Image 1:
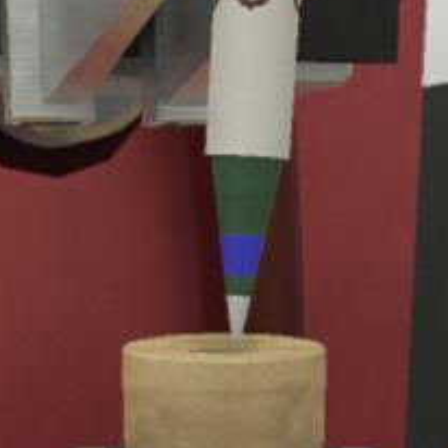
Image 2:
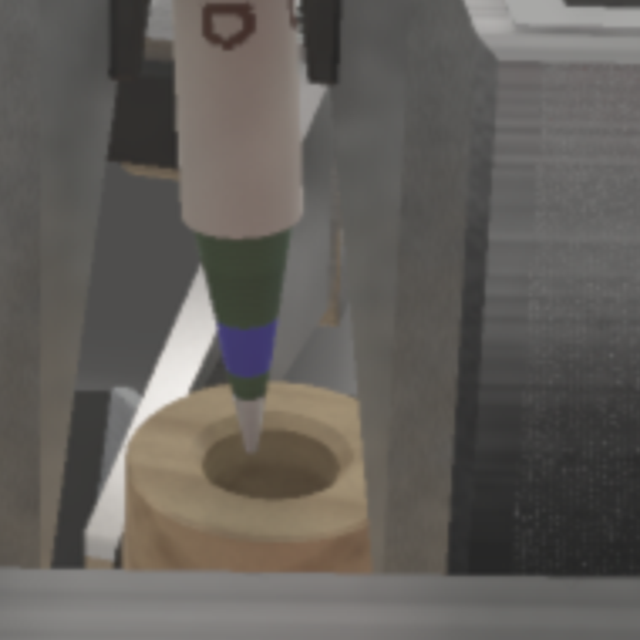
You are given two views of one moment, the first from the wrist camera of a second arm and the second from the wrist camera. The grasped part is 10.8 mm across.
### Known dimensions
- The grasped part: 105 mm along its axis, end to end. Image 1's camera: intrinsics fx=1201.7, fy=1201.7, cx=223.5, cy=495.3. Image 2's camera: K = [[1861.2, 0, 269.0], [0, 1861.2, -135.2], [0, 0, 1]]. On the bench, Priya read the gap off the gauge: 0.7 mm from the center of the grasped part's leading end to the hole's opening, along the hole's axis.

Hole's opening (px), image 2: (271, 453)
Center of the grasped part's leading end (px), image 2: (251, 449)
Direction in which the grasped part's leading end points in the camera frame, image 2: [0.03, 0.97, 0.24]
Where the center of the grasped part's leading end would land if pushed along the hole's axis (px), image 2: (251, 456)
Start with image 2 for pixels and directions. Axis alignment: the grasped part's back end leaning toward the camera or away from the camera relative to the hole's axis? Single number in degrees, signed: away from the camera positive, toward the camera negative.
-0.3
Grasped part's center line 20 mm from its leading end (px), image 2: (243, 249)
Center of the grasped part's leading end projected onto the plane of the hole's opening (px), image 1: (236, 344)
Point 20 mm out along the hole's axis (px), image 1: (223, 191)
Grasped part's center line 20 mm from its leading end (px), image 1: (245, 186)
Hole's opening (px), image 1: (223, 345)
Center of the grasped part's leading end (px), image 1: (236, 339)
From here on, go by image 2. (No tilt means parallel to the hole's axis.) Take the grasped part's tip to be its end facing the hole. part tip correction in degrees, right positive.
-3.5
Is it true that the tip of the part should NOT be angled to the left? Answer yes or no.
no
